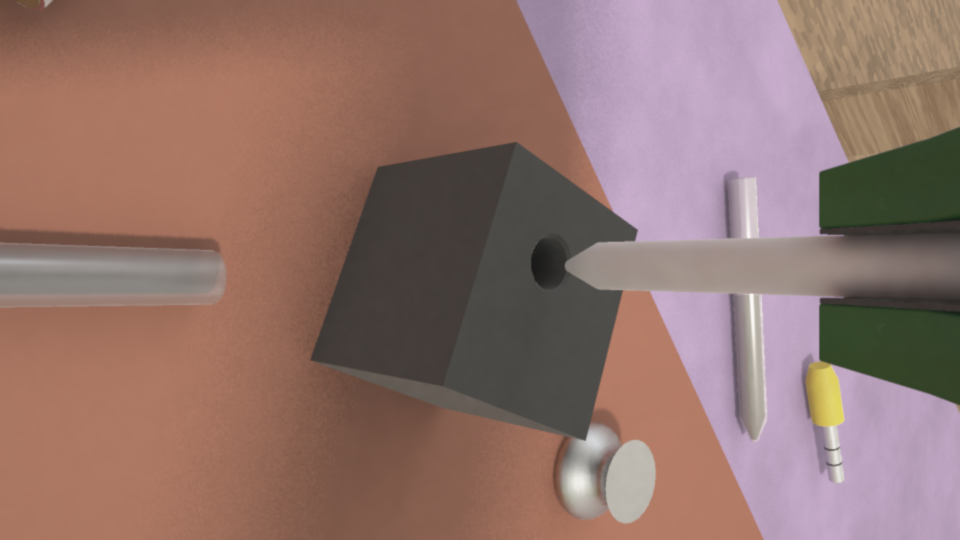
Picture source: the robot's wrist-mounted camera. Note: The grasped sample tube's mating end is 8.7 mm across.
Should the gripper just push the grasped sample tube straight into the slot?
Yes. It's lined up and straight, so push it straight in.
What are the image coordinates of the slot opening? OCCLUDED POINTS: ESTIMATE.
(552, 263)
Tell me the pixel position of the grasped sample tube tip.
(568, 265)
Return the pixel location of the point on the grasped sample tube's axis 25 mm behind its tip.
(681, 265)
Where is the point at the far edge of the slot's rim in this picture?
(569, 263)
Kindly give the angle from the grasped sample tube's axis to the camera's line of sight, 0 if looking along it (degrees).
49
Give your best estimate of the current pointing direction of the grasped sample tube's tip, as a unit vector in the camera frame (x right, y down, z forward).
[-0.66, 0.00, 0.76]
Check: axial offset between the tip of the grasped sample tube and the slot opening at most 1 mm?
No
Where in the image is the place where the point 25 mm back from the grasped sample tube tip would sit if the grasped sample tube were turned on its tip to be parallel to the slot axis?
(681, 265)
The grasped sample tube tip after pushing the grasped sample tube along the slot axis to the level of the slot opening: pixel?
(552, 265)
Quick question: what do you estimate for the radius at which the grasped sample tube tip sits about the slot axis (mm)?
0
